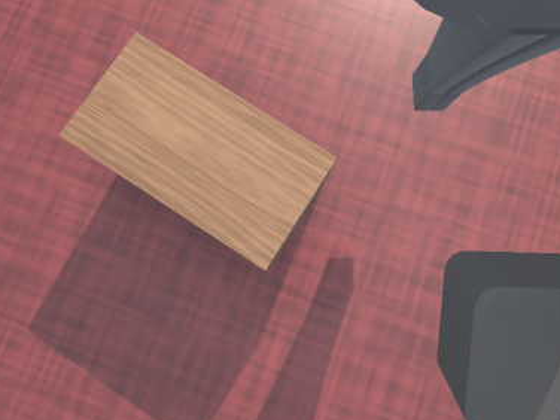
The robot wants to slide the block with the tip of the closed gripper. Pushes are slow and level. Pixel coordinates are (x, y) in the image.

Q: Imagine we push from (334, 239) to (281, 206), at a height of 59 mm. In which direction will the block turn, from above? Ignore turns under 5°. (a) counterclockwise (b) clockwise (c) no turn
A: c
